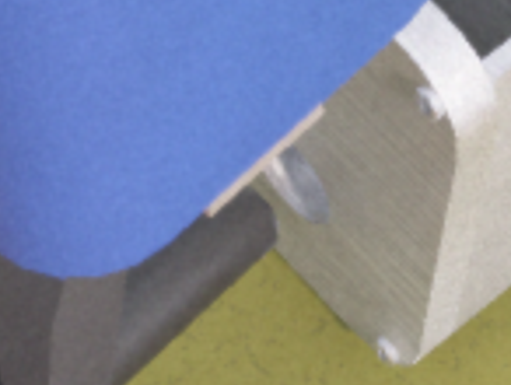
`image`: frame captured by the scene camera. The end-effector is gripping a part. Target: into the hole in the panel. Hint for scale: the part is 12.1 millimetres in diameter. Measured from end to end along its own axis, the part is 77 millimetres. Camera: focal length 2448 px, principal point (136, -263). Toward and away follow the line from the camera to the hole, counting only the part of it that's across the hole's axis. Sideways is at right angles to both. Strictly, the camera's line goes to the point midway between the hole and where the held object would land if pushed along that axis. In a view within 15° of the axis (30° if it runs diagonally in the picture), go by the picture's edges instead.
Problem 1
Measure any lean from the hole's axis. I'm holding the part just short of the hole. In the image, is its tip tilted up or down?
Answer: Up
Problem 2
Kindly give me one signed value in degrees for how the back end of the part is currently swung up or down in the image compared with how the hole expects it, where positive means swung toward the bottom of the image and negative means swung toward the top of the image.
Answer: +5°
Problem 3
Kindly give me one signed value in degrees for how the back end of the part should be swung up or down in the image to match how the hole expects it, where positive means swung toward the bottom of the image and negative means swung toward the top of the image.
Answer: -5°
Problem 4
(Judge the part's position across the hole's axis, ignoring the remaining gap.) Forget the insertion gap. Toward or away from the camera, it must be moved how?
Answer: Toward the camera
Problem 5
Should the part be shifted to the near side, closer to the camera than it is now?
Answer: Yes
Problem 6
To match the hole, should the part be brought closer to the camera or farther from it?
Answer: Closer
